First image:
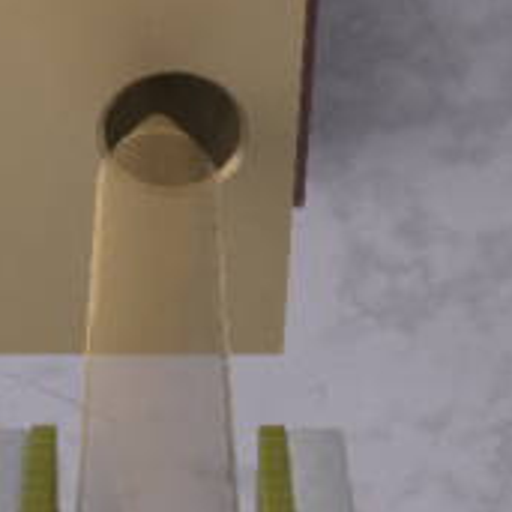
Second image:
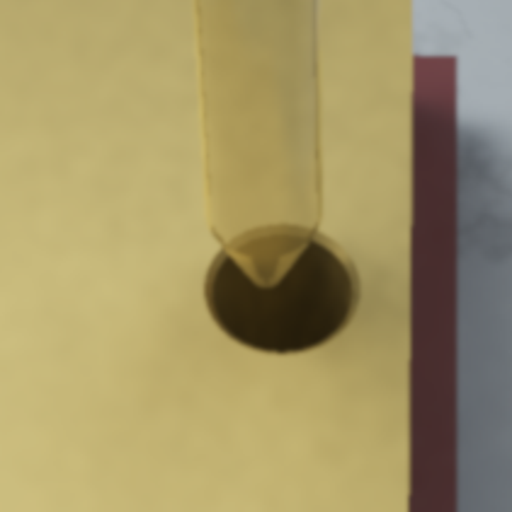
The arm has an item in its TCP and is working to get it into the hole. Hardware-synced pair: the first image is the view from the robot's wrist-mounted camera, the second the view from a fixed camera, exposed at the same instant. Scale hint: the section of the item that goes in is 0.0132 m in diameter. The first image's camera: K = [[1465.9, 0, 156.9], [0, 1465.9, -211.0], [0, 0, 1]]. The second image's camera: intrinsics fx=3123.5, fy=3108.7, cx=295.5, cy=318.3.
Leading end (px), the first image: [157, 126]
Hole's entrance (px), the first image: [173, 135]
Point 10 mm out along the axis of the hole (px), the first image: [175, 189]
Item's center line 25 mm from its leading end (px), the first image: [157, 259]
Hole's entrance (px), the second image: [282, 288]
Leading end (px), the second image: [266, 275]
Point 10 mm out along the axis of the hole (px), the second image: [282, 240]
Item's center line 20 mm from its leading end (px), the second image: [262, 165]
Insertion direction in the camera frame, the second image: [-0.01, 0.54, 0.84]
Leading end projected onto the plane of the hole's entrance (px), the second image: [266, 277]
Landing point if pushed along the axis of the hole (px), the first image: [157, 125]
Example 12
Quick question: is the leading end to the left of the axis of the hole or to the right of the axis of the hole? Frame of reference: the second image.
Left
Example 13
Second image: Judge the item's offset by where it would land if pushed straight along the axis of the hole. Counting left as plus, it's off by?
1.8 mm
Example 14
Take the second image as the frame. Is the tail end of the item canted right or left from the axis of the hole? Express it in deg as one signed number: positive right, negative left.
-1
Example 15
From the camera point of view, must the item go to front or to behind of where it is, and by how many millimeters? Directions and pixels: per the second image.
To front, 1.5 mm
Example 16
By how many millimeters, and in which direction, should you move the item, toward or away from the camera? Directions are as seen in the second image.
1.5 mm toward the camera
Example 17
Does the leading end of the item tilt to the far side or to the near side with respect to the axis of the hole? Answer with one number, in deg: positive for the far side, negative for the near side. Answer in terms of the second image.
-4
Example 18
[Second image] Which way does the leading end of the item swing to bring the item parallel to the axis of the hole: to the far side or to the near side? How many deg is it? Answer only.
4 deg to the far side
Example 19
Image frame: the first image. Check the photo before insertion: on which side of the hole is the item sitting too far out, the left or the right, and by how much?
The left, 1.8 mm
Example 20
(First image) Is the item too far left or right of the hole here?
left
